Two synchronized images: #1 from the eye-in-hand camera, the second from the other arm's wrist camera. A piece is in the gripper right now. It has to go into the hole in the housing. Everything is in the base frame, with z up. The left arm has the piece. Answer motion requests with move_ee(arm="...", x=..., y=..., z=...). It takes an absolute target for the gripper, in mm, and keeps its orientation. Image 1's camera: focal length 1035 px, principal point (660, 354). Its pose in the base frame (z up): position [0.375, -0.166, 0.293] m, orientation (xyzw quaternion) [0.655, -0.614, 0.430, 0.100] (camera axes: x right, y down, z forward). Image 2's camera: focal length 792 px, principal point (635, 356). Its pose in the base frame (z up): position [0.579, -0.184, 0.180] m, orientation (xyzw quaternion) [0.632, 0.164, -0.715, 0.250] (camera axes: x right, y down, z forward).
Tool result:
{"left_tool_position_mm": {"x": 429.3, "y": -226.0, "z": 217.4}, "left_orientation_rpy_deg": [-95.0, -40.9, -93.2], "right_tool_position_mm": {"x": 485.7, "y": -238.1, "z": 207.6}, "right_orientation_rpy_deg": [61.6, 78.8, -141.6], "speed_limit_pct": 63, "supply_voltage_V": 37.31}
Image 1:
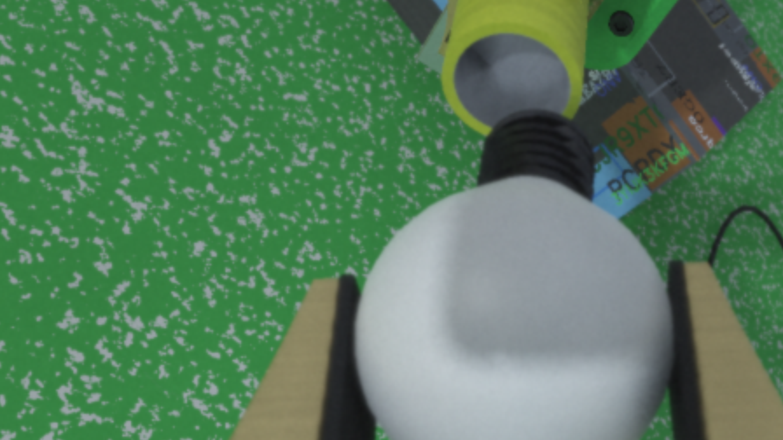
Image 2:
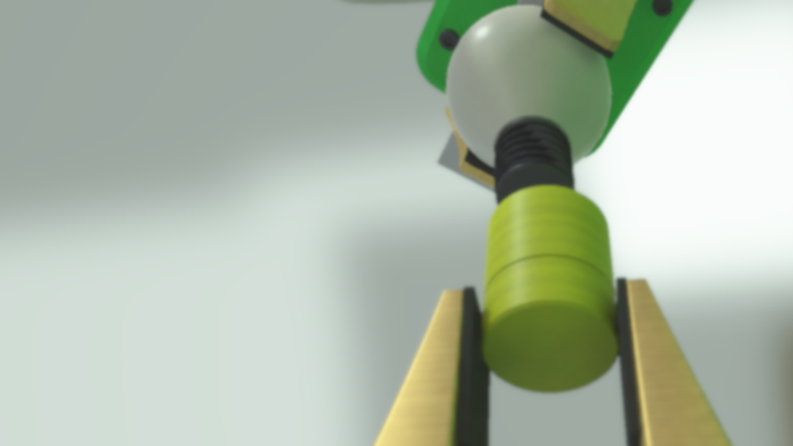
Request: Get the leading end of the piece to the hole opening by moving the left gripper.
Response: move_ee(arm="left", x=444.0, y=-226.4, z=212.6)

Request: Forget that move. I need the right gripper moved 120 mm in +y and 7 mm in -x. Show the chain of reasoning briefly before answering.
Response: Now at {"x": 485.7, "y": -238.1, "z": 207.6}
Move by {"x": -7.0, "y": 120.0, "z": 0.0}
x: 485.7 - 7.0 = 478.7
y: -238.1 + 120.0 = -118.1
z: 207.6 + 0.0 = 207.6
Answer: move_ee(arm="right", x=478.7, y=-118.1, z=207.6)
